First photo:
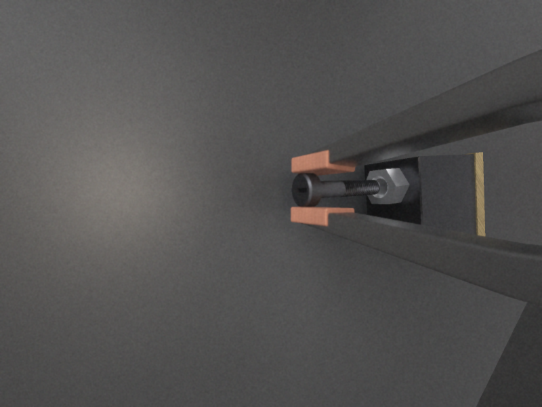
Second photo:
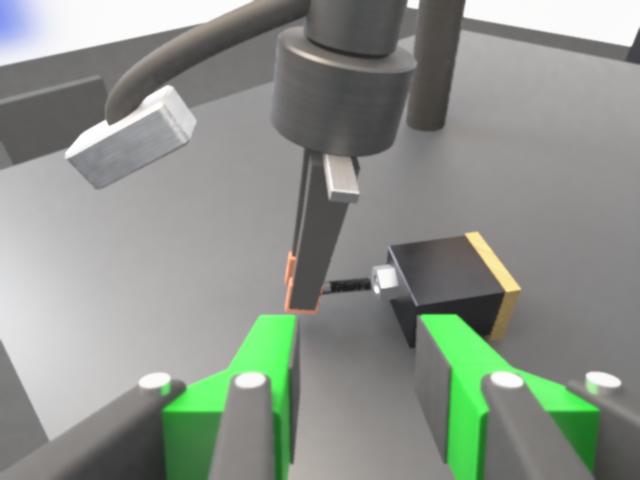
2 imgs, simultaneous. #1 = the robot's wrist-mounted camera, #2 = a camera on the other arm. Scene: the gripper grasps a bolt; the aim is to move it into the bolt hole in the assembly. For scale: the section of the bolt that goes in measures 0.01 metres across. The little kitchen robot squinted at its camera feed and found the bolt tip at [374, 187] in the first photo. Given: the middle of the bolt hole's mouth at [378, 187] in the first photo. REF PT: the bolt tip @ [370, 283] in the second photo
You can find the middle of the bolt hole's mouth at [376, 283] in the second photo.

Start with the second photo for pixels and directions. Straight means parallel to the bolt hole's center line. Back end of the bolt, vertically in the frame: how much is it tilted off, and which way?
3°, up
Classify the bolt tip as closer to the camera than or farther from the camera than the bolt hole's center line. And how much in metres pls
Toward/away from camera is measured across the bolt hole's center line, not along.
0.000 m
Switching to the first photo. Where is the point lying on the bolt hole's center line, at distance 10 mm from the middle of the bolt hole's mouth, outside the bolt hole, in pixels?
[367, 188]
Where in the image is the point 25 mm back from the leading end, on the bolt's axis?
[345, 188]
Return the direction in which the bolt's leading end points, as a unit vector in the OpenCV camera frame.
[0.89, -0.06, 0.45]
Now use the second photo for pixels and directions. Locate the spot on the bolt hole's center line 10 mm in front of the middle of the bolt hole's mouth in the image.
[362, 285]
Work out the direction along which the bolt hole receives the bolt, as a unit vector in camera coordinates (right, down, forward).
[0.98, -0.13, 0.13]
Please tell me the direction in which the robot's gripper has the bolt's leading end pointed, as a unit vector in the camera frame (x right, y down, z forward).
[0.99, -0.07, 0.11]
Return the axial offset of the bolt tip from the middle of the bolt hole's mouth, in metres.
0.004
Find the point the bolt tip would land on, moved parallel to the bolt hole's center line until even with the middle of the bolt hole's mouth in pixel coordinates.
[376, 283]
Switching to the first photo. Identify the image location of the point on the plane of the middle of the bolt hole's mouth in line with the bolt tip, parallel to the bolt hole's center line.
[379, 186]
